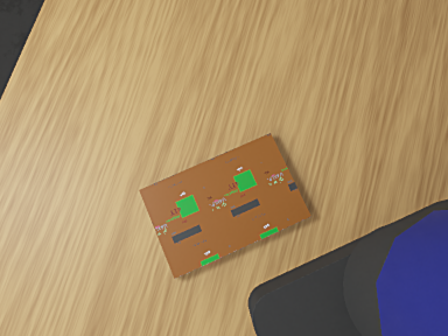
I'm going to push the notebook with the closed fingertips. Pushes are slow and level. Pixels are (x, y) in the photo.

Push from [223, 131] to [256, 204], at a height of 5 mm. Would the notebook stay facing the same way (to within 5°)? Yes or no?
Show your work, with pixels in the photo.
In the photo, it goes mostly down.
The center of mass is at [224, 203].
The push's line passes right of the center of mass.
Pushing down, right of the center of mass, turns it clockwise.
Answer: No
